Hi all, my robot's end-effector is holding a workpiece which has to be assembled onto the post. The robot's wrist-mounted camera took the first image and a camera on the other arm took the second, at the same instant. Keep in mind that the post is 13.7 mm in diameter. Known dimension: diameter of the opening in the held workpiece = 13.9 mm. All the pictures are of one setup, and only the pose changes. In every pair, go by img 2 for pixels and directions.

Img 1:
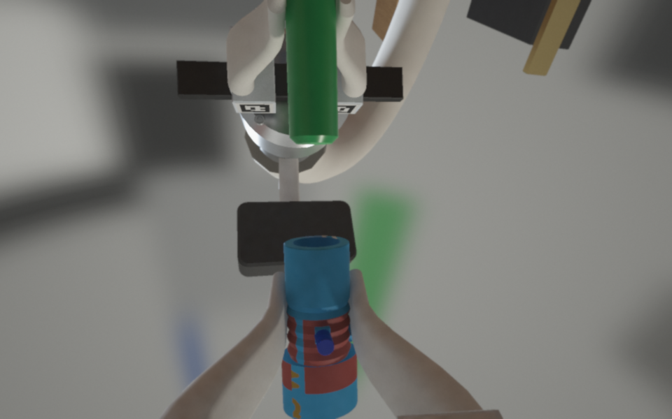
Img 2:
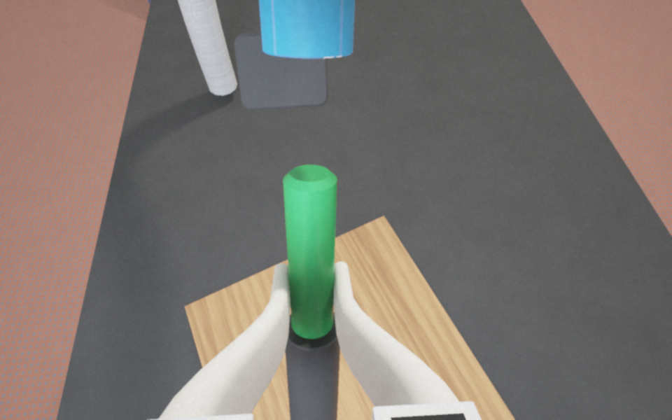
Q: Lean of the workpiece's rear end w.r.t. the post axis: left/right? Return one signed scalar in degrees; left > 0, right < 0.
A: 0
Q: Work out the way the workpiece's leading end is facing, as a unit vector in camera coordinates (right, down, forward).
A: [-0.03, 0.86, 0.51]

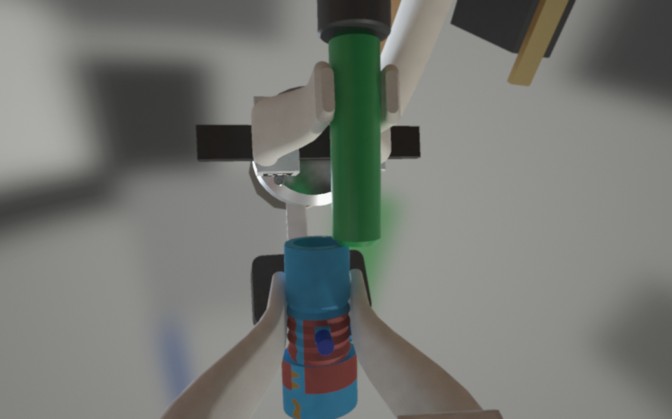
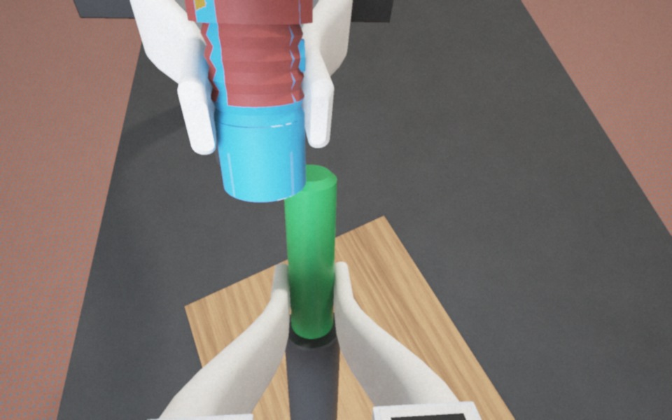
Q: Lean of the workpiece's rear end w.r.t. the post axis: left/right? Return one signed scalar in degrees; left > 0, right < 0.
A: 0
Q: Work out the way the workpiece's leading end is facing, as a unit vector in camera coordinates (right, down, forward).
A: [-0.03, 0.86, 0.51]

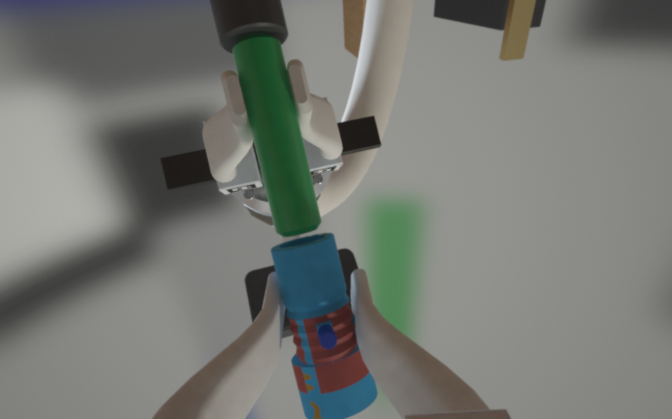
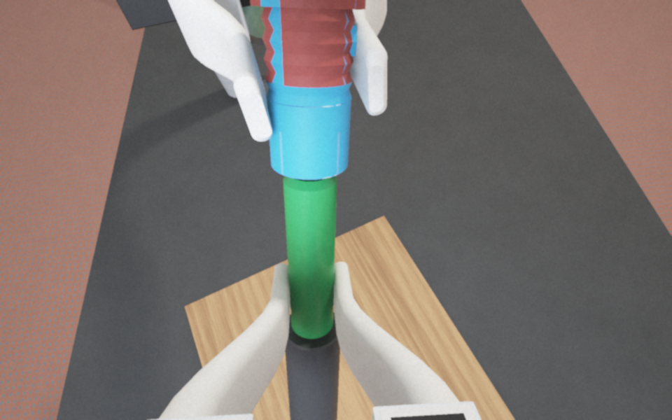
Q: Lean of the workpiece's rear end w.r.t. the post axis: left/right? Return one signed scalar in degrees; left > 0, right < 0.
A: 0
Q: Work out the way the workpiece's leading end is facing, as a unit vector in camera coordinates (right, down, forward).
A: [-0.03, 0.86, 0.51]

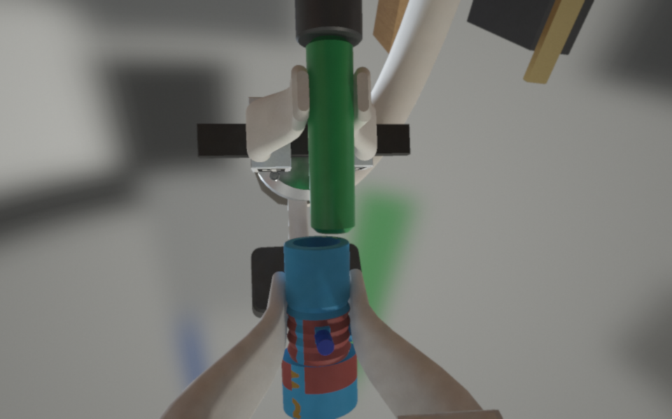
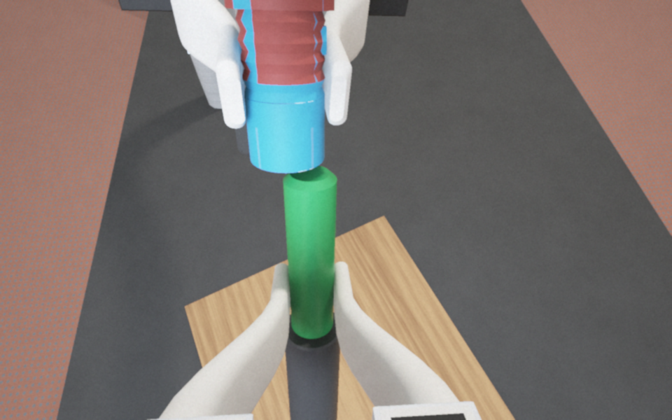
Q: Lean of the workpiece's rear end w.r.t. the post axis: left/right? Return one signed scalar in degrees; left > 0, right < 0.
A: 0
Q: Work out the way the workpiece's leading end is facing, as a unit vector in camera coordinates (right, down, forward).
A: [-0.03, 0.86, 0.51]
